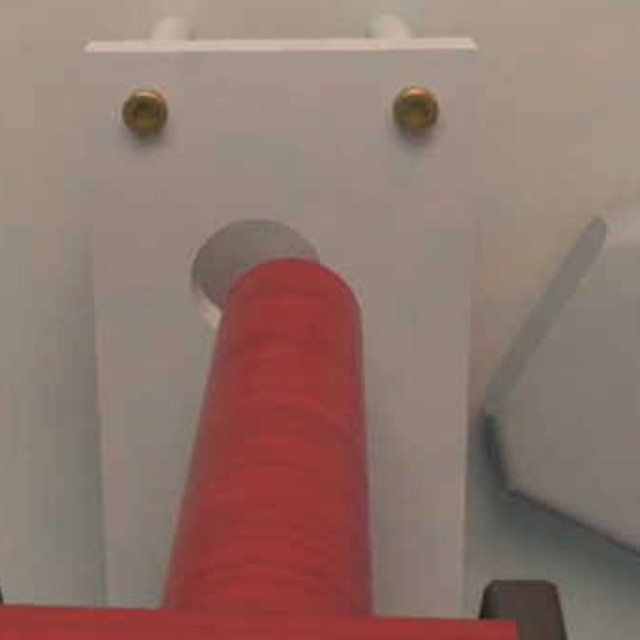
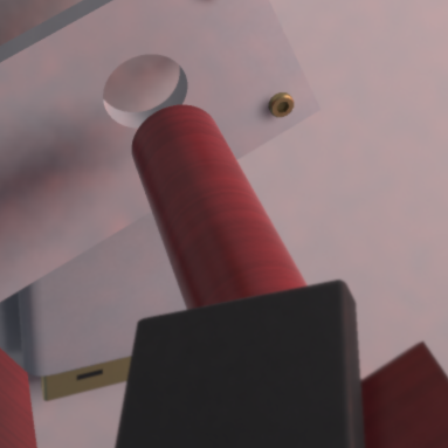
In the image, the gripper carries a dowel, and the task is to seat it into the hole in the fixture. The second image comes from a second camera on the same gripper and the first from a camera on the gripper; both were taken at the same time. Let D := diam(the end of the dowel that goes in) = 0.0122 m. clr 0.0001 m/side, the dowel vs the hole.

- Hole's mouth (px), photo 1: [256, 281]
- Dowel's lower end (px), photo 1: [291, 324]
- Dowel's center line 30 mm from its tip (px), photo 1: [274, 522]
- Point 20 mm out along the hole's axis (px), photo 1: [253, 380]
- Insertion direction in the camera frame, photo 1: [0.03, -0.24, 0.97]
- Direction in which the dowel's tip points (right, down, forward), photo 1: [0.07, -0.24, 0.97]
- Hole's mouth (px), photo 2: [146, 91]
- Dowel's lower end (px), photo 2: [176, 143]
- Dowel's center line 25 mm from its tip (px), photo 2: [229, 260]
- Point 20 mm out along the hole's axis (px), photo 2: [182, 171]
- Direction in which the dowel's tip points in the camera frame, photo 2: [-0.37, -0.41, 0.83]
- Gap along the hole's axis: 10.4 mm
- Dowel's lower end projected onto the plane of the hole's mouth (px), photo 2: [158, 105]
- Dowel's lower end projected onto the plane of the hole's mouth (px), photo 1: [290, 277]
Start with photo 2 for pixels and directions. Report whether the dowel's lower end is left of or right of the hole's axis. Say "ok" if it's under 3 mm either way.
ok
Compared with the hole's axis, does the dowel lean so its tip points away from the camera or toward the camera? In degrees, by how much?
Away, 3°
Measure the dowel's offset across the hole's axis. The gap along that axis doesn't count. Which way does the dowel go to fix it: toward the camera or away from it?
Toward the camera, 3.0 mm.
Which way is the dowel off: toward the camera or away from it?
Away from the camera, 3.0 mm.
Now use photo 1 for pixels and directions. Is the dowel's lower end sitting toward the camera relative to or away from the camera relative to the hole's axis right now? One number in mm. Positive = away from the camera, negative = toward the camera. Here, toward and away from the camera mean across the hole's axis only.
-0.4
